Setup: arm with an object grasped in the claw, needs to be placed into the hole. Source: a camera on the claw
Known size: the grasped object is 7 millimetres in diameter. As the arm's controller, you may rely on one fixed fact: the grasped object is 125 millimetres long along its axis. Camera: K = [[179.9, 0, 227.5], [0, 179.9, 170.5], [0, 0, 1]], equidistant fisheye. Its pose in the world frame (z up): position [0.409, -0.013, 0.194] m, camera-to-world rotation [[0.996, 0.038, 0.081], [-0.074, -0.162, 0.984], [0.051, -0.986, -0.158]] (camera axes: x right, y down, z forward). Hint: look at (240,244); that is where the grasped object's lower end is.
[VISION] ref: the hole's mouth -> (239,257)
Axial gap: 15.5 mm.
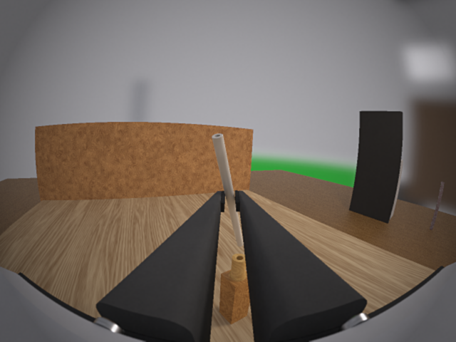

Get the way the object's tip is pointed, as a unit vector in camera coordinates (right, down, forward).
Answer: [0.16, 0.80, 0.58]
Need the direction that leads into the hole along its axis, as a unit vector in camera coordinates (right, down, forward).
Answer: [-0.05, 0.99, 0.16]
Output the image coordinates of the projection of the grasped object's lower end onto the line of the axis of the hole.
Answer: (240,246)
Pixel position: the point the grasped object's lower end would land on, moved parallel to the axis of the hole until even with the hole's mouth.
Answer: (239,255)
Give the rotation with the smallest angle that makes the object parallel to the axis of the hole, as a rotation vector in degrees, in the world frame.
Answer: [-26, 14, 0]
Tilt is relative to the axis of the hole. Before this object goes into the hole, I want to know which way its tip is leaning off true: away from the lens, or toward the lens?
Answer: Away from the lens
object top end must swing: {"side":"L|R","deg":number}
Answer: {"side":"R","deg":8.6}
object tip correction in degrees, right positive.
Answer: -8.6
